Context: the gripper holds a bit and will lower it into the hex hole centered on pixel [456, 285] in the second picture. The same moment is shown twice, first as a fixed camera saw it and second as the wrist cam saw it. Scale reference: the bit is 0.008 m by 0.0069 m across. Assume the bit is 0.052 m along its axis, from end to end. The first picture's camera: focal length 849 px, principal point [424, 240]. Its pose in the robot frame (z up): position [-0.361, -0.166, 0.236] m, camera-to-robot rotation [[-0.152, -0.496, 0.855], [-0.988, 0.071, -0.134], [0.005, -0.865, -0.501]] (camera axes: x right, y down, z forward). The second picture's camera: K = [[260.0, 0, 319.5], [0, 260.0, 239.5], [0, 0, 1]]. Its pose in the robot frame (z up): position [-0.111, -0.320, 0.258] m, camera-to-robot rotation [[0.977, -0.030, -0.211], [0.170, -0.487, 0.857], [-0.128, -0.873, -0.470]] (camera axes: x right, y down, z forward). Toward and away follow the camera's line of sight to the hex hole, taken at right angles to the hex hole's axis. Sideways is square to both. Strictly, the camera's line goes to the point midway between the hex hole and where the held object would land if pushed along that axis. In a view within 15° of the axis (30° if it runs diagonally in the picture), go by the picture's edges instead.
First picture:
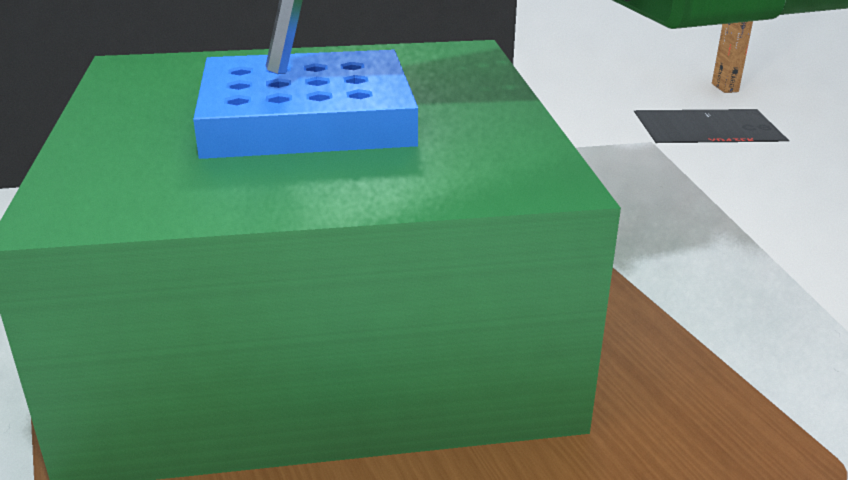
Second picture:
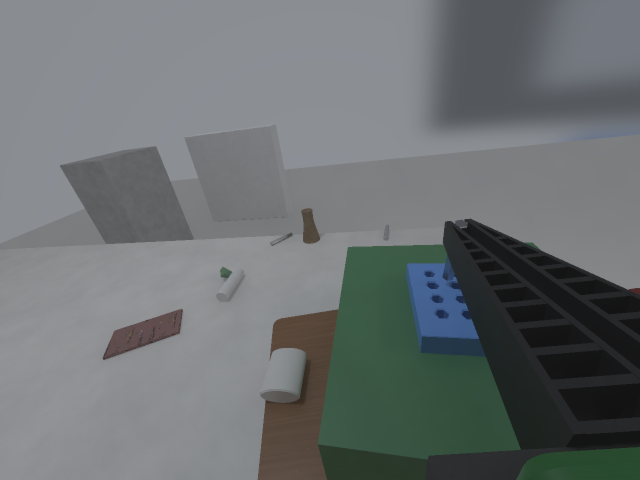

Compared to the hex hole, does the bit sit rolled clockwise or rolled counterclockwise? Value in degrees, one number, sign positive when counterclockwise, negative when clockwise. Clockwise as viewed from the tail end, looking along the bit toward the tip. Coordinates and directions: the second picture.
10
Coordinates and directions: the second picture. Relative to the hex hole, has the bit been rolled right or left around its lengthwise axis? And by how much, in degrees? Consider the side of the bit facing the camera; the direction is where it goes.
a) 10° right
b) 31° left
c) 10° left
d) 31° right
a
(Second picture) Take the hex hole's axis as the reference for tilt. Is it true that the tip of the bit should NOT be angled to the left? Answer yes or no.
yes
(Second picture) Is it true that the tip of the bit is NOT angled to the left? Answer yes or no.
no
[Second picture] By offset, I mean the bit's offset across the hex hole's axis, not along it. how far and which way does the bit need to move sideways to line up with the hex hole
6.1 mm right
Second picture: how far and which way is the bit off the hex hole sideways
6.1 mm left
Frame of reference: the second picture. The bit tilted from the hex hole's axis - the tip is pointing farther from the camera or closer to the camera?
farther
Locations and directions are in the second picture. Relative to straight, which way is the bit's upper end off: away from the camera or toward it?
Its upper end is off toward the camera.
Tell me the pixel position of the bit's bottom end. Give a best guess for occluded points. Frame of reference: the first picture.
[275, 70]
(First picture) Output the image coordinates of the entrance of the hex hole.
[278, 83]
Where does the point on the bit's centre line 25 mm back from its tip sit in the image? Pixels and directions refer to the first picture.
[290, 3]
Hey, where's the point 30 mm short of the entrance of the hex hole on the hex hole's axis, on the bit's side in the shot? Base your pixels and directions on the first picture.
[271, 1]
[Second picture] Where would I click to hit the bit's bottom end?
[447, 276]
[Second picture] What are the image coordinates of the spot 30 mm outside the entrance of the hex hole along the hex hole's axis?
[461, 249]
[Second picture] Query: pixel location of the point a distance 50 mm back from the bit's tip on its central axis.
[460, 225]
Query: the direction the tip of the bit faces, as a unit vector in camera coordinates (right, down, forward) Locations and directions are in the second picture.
[0.19, 0.70, 0.69]
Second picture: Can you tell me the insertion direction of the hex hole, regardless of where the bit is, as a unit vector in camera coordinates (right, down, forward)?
[0.13, 0.87, 0.47]
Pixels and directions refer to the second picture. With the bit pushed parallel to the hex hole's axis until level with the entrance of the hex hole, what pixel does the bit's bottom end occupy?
[446, 284]
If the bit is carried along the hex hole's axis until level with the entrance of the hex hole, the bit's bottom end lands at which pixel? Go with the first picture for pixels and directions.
[277, 88]
